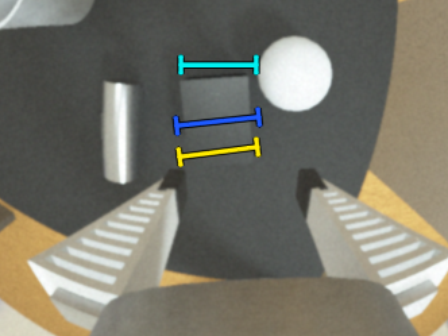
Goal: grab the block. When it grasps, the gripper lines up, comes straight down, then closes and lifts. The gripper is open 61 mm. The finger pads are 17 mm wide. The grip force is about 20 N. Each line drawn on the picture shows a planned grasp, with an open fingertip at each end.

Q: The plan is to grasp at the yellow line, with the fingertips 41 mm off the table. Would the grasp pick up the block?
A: No.
